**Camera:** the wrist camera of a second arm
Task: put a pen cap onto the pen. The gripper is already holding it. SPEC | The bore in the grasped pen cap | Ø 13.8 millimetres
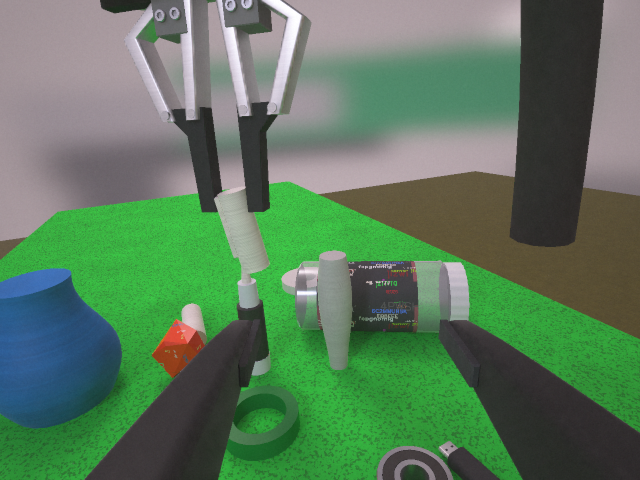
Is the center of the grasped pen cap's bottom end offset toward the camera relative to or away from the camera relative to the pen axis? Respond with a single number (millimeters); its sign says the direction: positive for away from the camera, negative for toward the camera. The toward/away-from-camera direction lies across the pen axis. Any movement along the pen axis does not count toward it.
-16
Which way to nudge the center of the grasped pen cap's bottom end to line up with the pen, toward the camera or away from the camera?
away
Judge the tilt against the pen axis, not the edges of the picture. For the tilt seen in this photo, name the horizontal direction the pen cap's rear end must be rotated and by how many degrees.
Right, 10°
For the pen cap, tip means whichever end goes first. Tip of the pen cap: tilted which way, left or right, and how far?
10° to the right
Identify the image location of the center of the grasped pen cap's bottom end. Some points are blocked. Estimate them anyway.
[256, 267]
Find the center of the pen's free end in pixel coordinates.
[244, 267]
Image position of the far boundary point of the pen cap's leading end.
[255, 262]
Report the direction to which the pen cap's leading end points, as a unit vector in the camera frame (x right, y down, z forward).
[0.24, 0.92, 0.32]
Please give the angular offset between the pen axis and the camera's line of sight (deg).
68°
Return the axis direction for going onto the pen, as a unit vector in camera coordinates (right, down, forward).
[0.07, 0.95, 0.32]
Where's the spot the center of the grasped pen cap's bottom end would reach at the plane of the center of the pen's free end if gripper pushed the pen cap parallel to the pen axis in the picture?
[257, 275]
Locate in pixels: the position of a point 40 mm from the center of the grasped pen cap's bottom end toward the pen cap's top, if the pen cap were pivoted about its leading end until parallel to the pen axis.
[248, 200]
